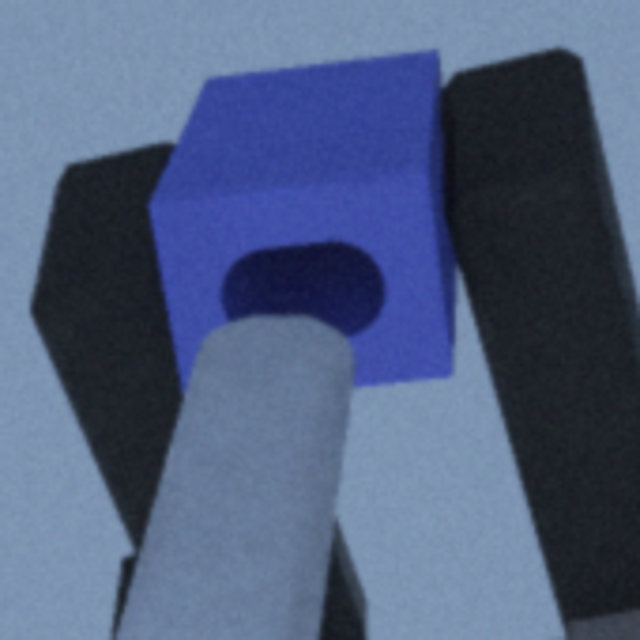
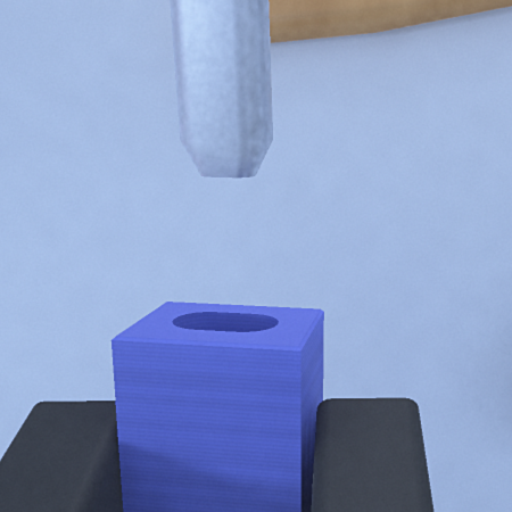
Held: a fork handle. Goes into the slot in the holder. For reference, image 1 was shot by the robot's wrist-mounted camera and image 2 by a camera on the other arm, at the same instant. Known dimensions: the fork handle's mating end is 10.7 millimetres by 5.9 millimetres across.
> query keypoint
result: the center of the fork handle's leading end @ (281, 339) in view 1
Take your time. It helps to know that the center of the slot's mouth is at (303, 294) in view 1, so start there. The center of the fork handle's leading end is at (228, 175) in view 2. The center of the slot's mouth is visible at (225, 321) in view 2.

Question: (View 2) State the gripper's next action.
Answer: Tilt the fork handle's back end 3° away from the camera, pivoting on its leading end. Turn it 6° counterclockwise, as seen from its back end. Shift the fork handle 1 mm left and 2 mm towards the camera. Then push it straight in.
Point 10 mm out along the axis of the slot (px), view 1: (292, 339)
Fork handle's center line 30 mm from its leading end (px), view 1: (237, 550)
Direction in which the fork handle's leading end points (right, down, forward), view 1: [0.04, -0.51, 0.86]
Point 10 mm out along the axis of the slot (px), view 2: (223, 236)
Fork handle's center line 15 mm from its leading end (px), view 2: (220, 33)
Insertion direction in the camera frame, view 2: [-0.01, 0.97, 0.26]
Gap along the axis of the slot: 17 mm
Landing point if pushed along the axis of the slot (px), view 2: (231, 316)
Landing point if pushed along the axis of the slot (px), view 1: (299, 263)
